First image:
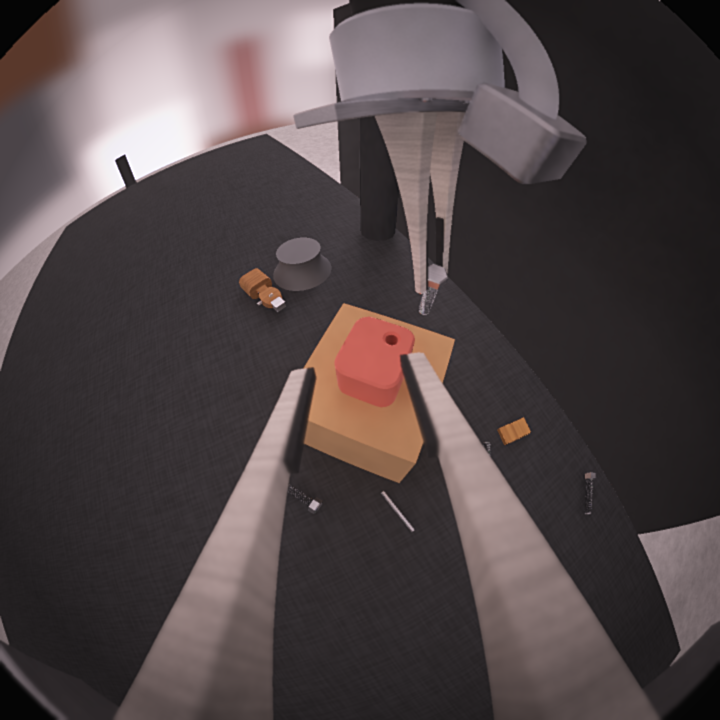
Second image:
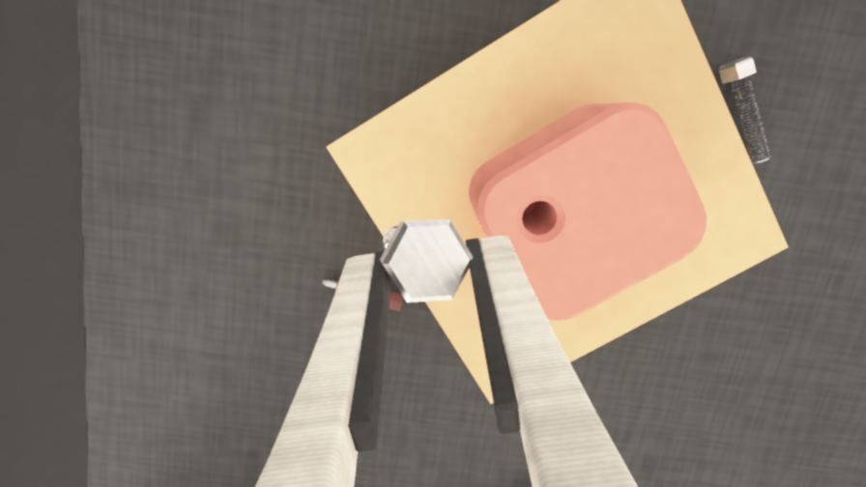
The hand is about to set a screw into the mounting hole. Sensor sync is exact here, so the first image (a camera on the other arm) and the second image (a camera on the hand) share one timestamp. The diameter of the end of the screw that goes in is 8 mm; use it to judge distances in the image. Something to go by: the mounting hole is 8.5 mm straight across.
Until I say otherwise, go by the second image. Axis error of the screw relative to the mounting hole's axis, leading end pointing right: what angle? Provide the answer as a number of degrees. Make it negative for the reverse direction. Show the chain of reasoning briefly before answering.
Leading end at (399, 241)
30 mm back along its center line: (416, 253)
If it were straight, that would be at (390, 282)
The difference has a component of 26.5 px right
At about 5.51 px/mm, that's 26.5 / 5.51 = 4.8 mm
Its tail end leans asin(4.8 / 30) = 9° that way, so its leading end points left
So: -9
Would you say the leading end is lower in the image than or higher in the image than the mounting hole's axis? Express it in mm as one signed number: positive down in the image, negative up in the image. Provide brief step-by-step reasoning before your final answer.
Leading end at (399, 241), mounting hole at (540, 219)
Gap along the axis ≈ 1.0 mm
Pushed straight in, it lands at (399, 240)
Its miss has a component of 21.0 px down in the image
Scale that way ≈ 4.07 px/mm
Offset = 21.0 / 4.07 = 5.2 mm
So: 5.2
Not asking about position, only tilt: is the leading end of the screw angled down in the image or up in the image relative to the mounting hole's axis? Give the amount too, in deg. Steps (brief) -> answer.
Leading end at (399, 241)
30 mm back along its center line: (416, 253)
If it were straight, that would be at (390, 282)
The difference has a component of 27.7 px up in the image
At about 5.27 px/mm, that's 27.7 / 5.27 = 5.3 mm
Its tail end leans asin(5.3 / 30) = 10° that way, so its leading end points down in the image
So: down, 10°
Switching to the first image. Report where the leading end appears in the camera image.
(424, 310)
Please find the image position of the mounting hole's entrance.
(391, 338)
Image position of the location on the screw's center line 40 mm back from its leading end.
(435, 277)
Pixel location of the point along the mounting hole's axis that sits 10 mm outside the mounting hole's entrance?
(393, 328)
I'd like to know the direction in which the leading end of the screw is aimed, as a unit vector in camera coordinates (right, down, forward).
[0.03, 0.32, 0.95]
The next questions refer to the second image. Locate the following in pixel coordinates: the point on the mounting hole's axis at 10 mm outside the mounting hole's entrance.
(550, 228)
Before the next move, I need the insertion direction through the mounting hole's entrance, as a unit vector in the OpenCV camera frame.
[-0.01, -0.25, 0.97]
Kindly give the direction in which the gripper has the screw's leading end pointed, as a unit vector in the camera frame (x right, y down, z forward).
[-0.17, -0.07, 0.98]
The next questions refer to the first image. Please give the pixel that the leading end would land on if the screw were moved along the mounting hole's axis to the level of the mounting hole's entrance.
(423, 310)
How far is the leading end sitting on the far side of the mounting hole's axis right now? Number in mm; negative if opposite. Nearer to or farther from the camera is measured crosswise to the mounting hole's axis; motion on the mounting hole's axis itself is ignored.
29.3
